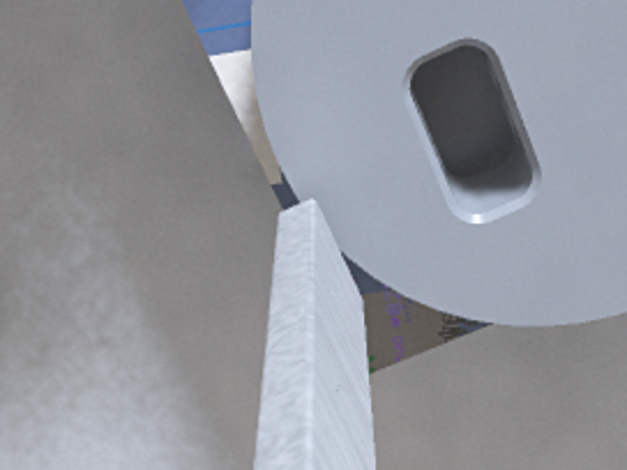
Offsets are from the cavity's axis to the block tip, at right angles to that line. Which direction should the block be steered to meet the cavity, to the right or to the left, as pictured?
It should be steered to the right.

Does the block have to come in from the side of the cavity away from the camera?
Yes

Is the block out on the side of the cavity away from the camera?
Yes

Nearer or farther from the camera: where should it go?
nearer
